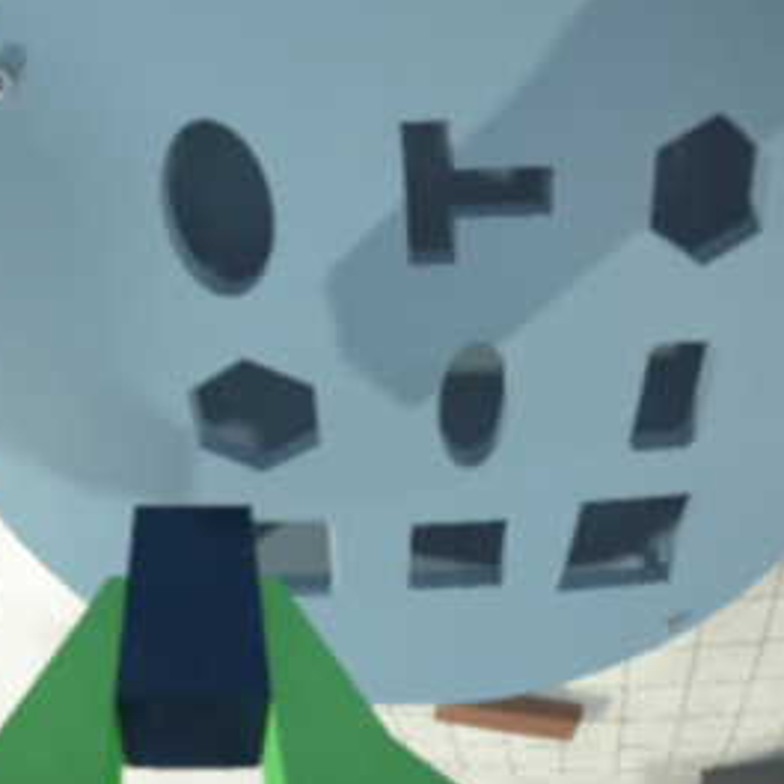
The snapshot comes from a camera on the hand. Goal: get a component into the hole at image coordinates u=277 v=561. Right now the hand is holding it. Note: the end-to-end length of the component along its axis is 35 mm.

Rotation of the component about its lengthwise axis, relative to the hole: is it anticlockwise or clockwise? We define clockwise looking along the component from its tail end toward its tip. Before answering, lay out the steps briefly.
Across its tip, its midline runs from (139, 546) to (246, 546)
Matched to the hole, that would run from (140, 553) to (246, 539)
So it's rolled about 10° clockwise
Final answer: clockwise
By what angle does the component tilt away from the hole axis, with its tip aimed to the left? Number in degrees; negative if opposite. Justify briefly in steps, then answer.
Tip at (193, 546)
30 mm back along its center line: (193, 702)
If it were straight, that would be at (151, 712)
The difference has a component of 39.8 px to the right
At about 7.7 px/mm, that's 39.8 / 7.7 = 5.2 mm
Its tail end leans asin(5.2 / 30) = 10° that way, so its tip points to the left
Final answer: 10
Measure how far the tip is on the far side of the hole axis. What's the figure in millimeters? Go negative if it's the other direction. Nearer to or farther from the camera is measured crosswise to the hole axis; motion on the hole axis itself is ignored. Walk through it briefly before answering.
Tip at (193, 546), hole at (277, 561)
Gap along the axis ≈ 13.4 mm
Pushed straight in, it lands at (207, 488)
Its miss has a component of 59.3 px nearer to the camera
Scale that way ≈ 3.69 px/mm
Offset = 59.3 / 3.69 = 16.1 mm
Final answer: -16.1
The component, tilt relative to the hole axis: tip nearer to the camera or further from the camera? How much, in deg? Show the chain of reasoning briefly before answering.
If it were straight, the component would be seen about 50° from end-on
It's seen about 43° from end-on
Its tail end leans 50 - 43 = 7° nearer to the camera, so its tip points further from the camera
Final answer: further, 7°
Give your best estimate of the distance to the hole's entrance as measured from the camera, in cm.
13.0 cm
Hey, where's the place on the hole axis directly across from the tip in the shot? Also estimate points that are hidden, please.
(270, 618)
